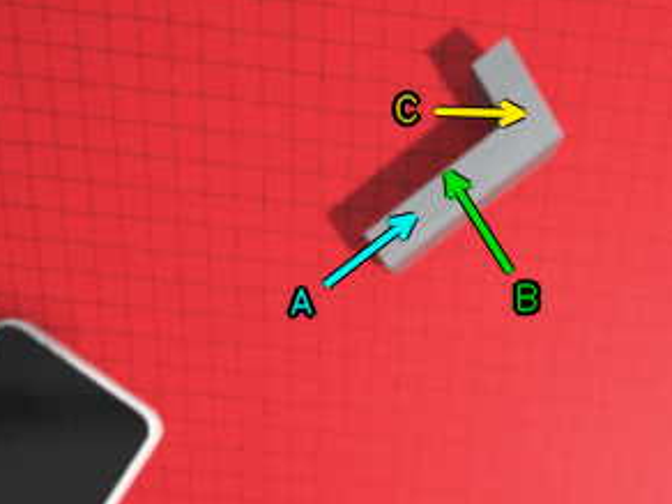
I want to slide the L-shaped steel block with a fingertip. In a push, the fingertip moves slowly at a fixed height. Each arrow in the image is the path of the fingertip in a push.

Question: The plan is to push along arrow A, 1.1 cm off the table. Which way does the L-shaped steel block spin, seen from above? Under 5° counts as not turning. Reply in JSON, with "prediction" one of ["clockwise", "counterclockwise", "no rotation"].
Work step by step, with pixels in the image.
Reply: The push goes from (327, 283) to (411, 217).
In the image, it goes mostly right.
The center of mass is at (471, 172).
The push's line passes through the center of mass.
Pushing right, through the center of mass, slides it with almost no turn.
Answer: {"prediction": "no rotation"}
